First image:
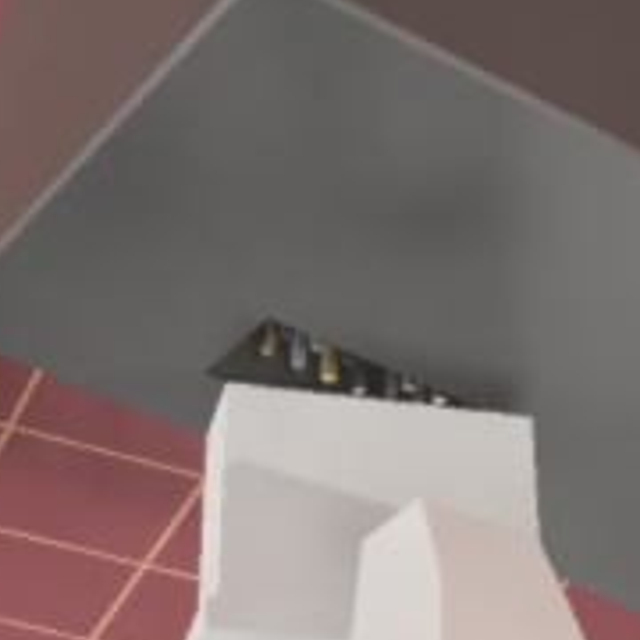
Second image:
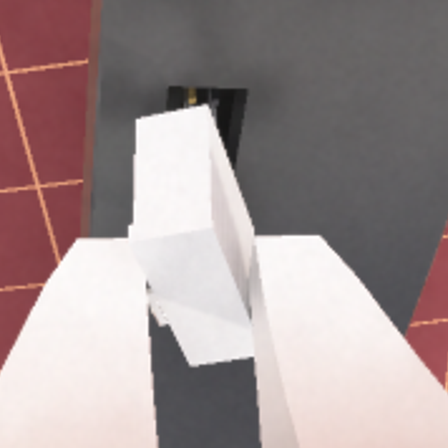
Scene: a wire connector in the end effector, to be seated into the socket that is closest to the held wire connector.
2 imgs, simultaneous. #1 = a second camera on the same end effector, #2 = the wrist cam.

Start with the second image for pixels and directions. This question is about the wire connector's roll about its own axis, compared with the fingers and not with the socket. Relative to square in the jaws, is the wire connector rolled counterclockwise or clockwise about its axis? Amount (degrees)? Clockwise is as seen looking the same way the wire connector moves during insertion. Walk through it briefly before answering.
Across its leading end, its midline runs from (164, 181) to (232, 168)
Square in the fingers, that would run from (163, 174) to (233, 175)
So it's rolled about 18° counterclockwise
Answer: counterclockwise, 18°

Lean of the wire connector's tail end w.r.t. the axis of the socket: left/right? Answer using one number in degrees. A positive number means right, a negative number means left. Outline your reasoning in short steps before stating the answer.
Leading end at (198, 175)
10 mm back along its center line: (199, 249)
If it were straight, that would be at (205, 243)
The difference has a component of 5.9 px left
At about 9.86 px/mm, that's 5.9 / 9.86 = 0.6 mm
Its tail end leans asin(0.6 / 10) = 3° that way, so its leading end points right
Answer: -3

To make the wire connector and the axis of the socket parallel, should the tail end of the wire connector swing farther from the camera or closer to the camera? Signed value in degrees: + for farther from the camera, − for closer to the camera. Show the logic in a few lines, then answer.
If it were straight, the wire connector would be seen about 44° from end-on
It's seen about 48° from end-on
Its tail end leans 48 - 44 = 4° farther from the camera, so its leading end points closer to the camera
Answer: -4

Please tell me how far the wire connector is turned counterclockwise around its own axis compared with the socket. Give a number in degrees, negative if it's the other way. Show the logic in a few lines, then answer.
Across its leading end, its midline runs from (164, 181) to (232, 168)
Matched to the socket, that would run from (163, 172) to (232, 177)
So it's rolled about 21° counterclockwise
Answer: 21

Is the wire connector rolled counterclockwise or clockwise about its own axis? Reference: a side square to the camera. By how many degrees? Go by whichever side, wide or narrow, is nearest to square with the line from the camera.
counterclockwise, 14°

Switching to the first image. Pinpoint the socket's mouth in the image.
(368, 401)

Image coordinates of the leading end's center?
(367, 422)

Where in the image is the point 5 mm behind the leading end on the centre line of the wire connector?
(368, 492)

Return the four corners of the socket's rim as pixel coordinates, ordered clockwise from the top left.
(203, 373), (268, 317), (530, 430), (458, 478)

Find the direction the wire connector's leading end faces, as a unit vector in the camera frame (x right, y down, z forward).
[0.02, -0.78, 0.62]

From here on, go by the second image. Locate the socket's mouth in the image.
(197, 164)

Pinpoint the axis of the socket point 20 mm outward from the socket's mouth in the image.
(211, 307)

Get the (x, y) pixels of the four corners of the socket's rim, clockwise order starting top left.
(168, 86), (248, 89), (223, 233), (152, 231)

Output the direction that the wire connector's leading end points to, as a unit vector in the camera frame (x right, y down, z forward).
[0.04, -0.77, 0.64]

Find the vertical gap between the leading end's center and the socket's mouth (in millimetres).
1.6 mm

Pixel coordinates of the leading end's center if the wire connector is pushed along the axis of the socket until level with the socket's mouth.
(197, 164)

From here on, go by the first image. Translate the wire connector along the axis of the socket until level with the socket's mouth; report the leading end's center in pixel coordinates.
(368, 402)
